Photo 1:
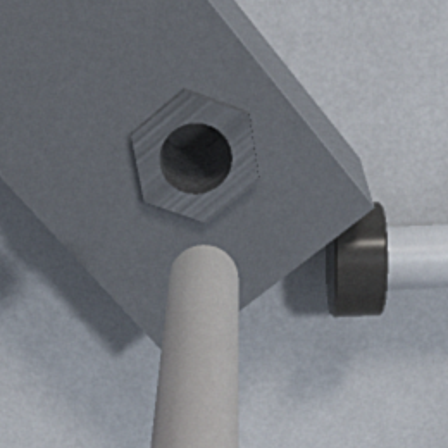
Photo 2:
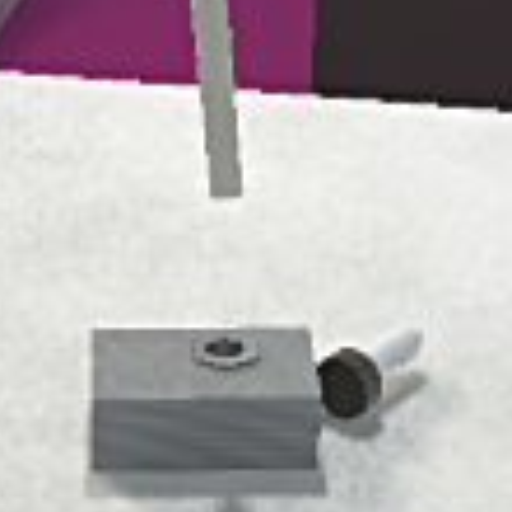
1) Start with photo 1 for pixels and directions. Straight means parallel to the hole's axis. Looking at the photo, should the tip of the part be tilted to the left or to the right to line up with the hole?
To the left.
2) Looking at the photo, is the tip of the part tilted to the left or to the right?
To the right.
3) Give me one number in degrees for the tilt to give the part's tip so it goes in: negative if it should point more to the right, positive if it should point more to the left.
+2°
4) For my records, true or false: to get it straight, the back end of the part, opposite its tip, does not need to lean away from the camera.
False
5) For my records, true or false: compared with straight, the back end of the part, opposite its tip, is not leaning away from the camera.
True
